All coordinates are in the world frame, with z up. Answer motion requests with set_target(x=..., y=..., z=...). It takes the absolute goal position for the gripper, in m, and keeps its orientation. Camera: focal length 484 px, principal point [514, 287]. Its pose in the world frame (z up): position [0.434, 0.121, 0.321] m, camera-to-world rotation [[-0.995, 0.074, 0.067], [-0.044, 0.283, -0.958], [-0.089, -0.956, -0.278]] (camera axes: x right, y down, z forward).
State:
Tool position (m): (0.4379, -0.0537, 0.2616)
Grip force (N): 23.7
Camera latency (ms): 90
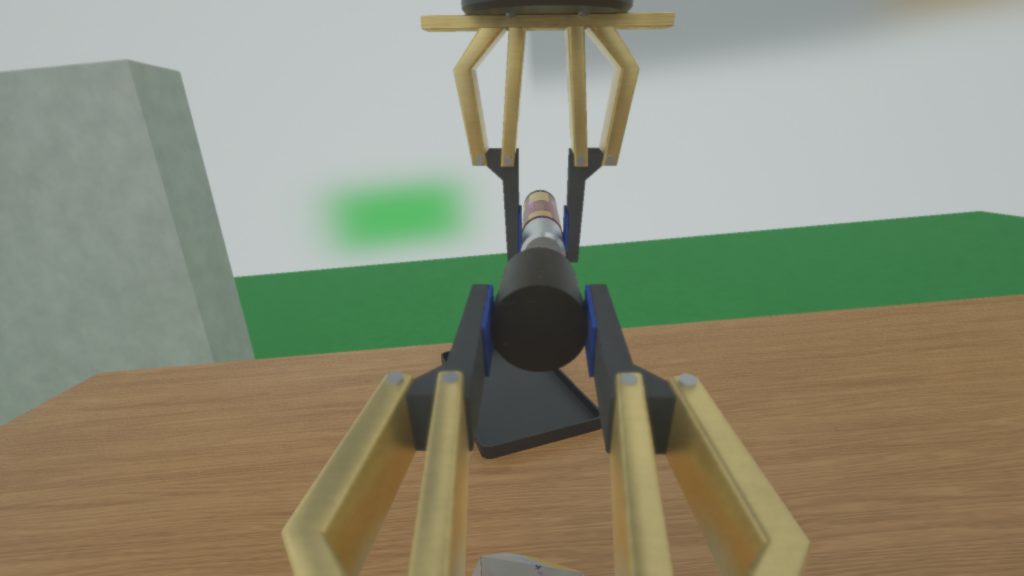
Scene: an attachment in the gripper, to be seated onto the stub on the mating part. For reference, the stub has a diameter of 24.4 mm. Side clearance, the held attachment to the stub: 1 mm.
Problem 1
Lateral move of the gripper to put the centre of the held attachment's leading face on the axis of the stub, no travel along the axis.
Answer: set_target(x=0.4354, y=-0.0541, z=0.2556)
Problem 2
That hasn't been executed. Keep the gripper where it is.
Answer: set_target(x=0.4379, y=-0.0537, z=0.2616)
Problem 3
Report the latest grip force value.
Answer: 23.7 N
